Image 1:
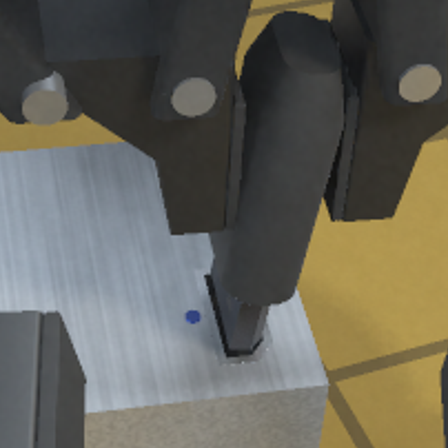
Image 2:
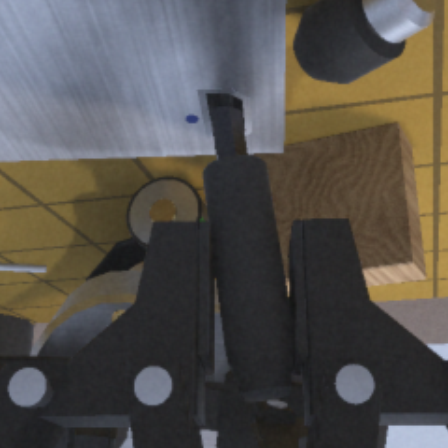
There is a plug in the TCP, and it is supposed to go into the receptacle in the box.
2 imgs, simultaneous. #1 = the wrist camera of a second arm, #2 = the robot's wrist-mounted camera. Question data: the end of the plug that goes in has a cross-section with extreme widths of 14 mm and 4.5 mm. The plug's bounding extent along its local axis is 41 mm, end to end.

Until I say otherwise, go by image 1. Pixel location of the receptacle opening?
(234, 313)
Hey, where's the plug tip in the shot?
(236, 310)
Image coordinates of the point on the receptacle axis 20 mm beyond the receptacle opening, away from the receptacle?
(244, 195)
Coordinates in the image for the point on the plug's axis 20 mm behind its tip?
(267, 189)
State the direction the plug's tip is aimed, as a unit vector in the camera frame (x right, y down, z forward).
[-0.17, 0.74, 0.65]
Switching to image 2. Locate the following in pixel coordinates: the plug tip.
(227, 126)
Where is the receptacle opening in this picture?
(226, 116)
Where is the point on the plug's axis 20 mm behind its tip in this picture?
(245, 248)
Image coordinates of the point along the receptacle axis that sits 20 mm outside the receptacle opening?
(227, 239)
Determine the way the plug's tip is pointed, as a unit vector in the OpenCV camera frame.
[-0.13, -0.91, 0.40]
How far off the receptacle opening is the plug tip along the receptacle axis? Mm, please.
1 mm
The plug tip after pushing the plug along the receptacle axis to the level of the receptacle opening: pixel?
(227, 119)
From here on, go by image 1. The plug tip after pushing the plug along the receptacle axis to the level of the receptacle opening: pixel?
(236, 317)
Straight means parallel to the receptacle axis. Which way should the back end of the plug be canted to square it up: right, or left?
It should be canted left.
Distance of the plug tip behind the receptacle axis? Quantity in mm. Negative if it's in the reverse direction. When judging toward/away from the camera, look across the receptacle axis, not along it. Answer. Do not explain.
-1
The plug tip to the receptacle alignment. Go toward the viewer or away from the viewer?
away
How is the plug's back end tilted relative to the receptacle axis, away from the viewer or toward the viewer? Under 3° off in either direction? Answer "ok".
ok
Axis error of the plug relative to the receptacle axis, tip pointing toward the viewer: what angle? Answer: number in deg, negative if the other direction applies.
2.1
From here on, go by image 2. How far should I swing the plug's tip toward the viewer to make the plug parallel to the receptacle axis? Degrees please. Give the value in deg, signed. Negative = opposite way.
0.7
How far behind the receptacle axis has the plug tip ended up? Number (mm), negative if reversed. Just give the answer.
1
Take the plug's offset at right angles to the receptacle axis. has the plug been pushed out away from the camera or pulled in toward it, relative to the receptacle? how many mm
pushed out away from the camera, 1 mm
